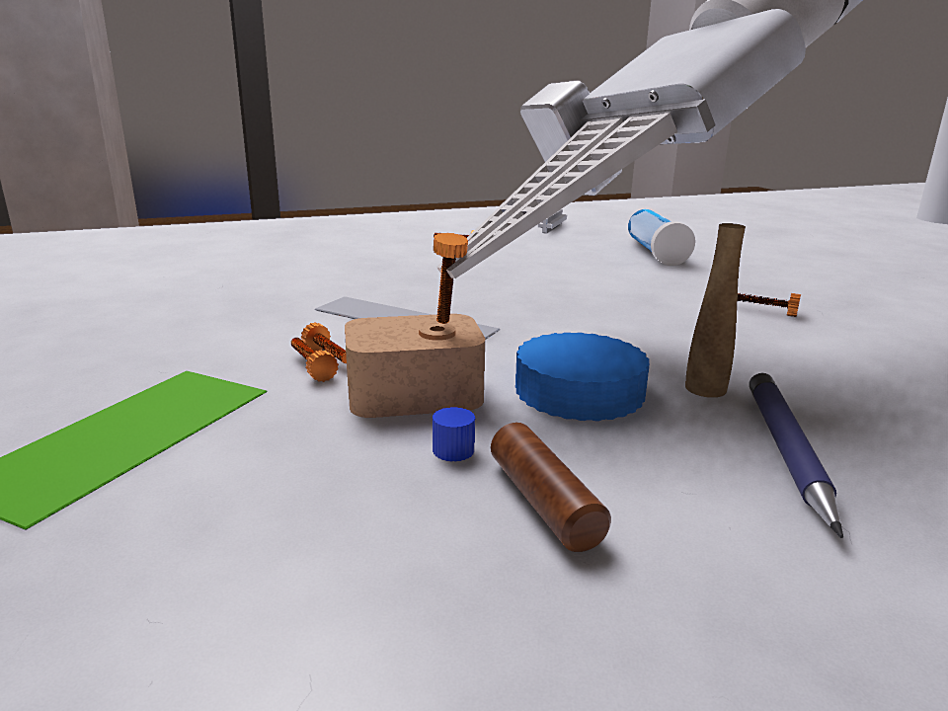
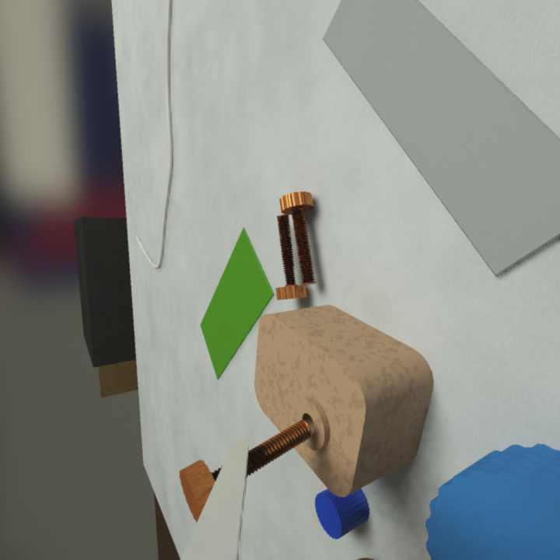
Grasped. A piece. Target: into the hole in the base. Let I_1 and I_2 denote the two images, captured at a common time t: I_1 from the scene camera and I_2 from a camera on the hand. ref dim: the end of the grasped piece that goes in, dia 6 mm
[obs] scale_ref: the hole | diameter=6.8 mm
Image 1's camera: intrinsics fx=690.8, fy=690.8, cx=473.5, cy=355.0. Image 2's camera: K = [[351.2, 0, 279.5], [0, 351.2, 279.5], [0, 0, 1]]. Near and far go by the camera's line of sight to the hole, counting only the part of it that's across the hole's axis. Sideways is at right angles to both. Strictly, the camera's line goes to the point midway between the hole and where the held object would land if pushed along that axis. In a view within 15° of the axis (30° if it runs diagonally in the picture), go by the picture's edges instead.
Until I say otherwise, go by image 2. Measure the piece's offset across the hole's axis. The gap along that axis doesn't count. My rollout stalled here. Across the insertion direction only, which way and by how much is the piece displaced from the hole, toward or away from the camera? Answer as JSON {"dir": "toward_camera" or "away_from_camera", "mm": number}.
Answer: {"dir": "toward_camera", "mm": 2.8}

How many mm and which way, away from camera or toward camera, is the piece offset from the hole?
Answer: 2.8 mm toward the camera.

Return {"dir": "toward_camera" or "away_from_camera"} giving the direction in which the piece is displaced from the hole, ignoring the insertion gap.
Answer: {"dir": "toward_camera"}

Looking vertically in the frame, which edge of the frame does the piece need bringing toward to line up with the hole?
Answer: The top edge

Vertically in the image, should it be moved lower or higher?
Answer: Higher

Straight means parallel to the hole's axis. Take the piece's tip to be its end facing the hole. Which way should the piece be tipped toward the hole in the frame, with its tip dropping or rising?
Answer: dropping
